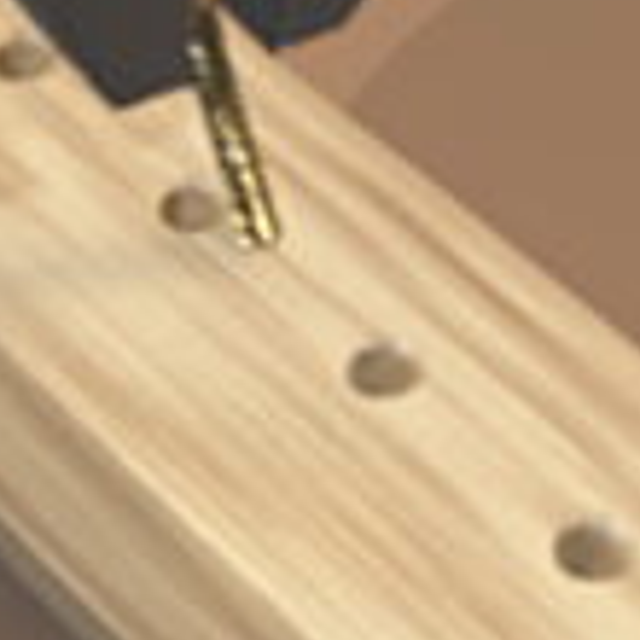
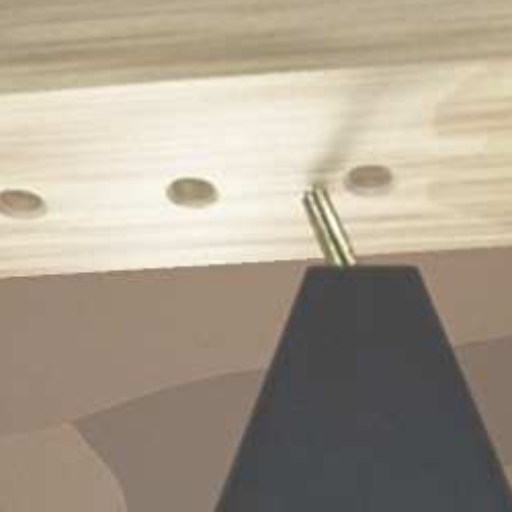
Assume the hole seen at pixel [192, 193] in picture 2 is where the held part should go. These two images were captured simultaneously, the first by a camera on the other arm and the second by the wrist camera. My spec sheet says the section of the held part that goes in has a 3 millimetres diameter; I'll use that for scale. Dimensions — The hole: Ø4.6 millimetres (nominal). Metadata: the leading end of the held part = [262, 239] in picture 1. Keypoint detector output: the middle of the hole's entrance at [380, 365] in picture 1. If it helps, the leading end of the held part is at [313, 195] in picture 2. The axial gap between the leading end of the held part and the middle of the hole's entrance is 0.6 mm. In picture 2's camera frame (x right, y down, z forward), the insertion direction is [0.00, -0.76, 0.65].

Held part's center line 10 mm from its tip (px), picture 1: [222, 107]
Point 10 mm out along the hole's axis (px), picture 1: [394, 250]
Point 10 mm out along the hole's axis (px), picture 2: [182, 275]
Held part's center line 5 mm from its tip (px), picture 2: [328, 229]
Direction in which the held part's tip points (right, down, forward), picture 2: [-0.33, -0.62, 0.72]
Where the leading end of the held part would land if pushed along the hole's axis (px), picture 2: [313, 191]
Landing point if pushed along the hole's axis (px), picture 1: [262, 246]
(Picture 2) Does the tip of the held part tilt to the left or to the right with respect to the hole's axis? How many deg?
18.0° left
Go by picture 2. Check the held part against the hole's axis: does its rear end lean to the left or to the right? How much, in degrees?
18.0° right
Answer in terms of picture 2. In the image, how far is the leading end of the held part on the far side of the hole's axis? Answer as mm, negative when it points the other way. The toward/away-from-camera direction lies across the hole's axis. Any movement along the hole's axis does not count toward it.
-1.8
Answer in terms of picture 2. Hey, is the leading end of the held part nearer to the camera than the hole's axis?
Yes
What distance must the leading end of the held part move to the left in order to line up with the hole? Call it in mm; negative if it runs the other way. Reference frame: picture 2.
12.8
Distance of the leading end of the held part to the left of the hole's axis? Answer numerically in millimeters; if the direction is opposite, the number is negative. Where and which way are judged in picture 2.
-12.8
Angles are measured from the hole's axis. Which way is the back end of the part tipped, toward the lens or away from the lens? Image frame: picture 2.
Toward the lens
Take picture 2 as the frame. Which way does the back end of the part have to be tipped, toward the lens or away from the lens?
Away from the lens
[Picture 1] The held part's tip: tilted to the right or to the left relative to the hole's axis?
Right
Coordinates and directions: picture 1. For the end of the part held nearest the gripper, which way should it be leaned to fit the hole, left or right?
right
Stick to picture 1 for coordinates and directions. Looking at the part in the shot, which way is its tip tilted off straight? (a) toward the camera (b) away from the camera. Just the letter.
a
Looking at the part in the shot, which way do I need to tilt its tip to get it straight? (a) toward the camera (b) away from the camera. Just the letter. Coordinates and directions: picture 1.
b
